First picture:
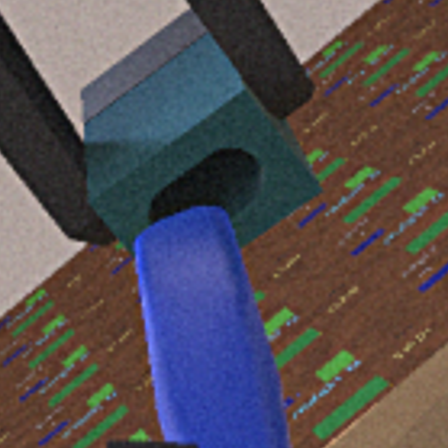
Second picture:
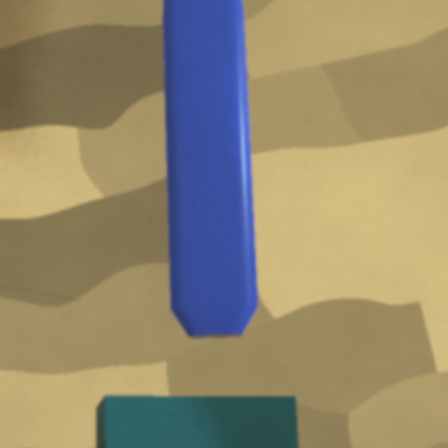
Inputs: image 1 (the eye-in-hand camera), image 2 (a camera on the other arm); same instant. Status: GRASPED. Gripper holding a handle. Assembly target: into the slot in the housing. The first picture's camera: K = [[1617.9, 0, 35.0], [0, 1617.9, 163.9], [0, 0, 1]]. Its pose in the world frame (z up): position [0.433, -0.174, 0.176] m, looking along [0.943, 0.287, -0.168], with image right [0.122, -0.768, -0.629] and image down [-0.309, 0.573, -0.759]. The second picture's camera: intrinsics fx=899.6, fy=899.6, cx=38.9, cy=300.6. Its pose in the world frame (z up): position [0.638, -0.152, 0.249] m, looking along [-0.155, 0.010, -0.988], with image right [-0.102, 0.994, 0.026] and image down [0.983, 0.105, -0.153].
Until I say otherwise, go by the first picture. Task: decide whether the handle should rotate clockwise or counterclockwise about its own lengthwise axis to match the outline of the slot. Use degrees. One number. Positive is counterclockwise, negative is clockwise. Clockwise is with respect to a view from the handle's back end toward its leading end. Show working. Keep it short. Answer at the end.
Across its leading end, its midline runs from (152, 234) to (206, 213)
Matched to the slot, that would run from (156, 241) to (203, 207)
So it's rolled about 15° clockwise
Final answer: 15
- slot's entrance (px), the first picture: (205, 196)
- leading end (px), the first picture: (179, 224)
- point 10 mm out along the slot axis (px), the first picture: (213, 222)
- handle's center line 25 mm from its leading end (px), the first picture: (197, 301)
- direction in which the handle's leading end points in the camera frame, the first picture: [0.01, -0.30, 0.95]
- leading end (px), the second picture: (214, 336)
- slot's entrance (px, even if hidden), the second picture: (189, 402)
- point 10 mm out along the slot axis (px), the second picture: (186, 331)
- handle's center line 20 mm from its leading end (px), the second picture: (209, 198)
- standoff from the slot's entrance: 9.0 mm
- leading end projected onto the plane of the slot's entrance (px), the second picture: (217, 401)
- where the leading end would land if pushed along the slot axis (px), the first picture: (174, 200)
